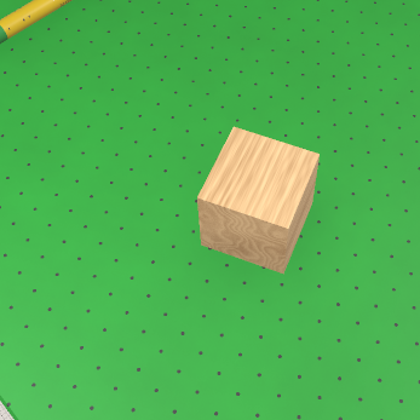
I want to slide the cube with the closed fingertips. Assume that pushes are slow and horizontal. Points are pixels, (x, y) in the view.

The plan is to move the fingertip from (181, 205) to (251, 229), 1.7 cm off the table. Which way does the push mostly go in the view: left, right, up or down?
right

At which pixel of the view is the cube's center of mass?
(258, 200)

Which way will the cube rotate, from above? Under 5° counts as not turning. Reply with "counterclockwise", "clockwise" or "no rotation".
counterclockwise
